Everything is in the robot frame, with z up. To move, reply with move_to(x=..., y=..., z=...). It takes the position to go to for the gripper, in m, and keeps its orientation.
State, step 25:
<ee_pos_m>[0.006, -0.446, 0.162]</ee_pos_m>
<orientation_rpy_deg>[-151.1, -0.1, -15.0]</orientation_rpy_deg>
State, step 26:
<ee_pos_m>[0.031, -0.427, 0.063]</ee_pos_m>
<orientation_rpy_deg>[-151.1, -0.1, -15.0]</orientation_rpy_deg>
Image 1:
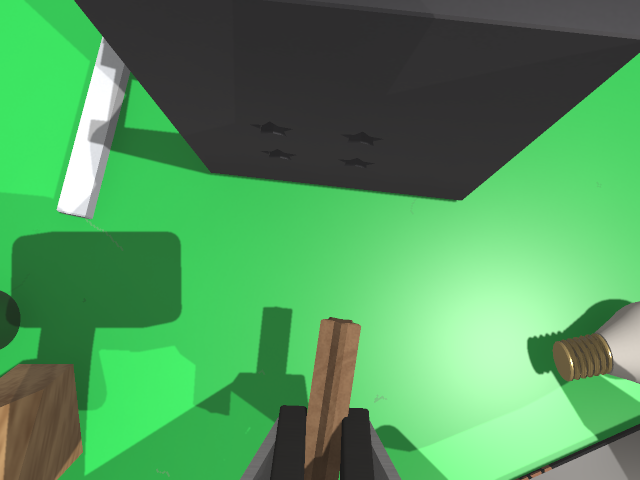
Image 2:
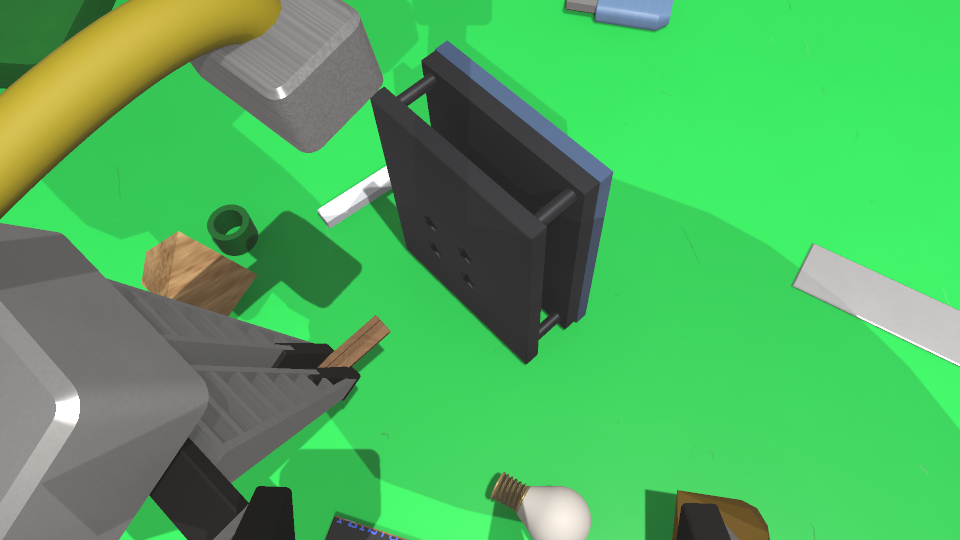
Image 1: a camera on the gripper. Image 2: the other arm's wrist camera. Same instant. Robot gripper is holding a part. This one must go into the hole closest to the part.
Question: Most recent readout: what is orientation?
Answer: [-151.1, -0.1, -15.0]

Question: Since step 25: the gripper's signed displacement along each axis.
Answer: [0.025, 0.019, -0.099]
